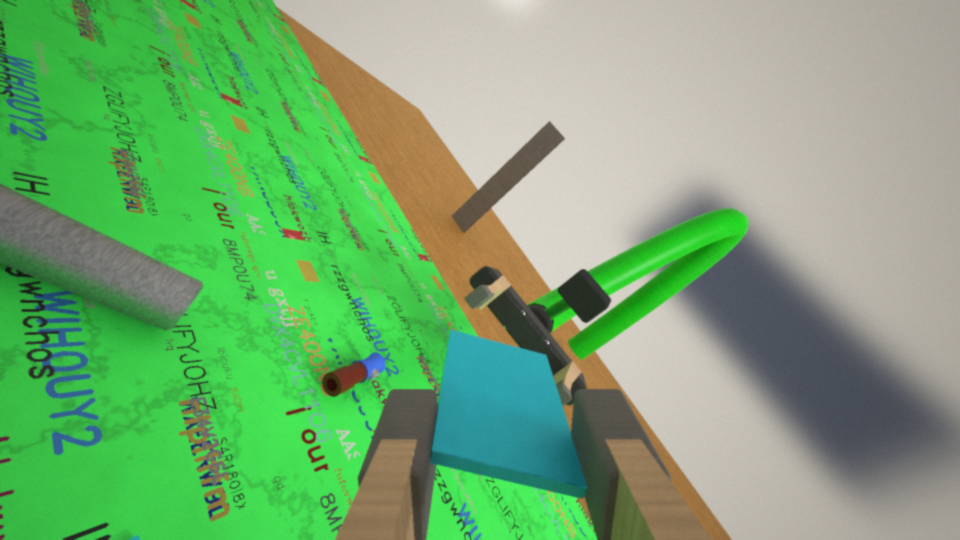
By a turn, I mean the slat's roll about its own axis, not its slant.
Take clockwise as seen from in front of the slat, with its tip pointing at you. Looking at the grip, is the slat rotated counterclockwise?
yes
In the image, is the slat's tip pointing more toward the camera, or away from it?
away
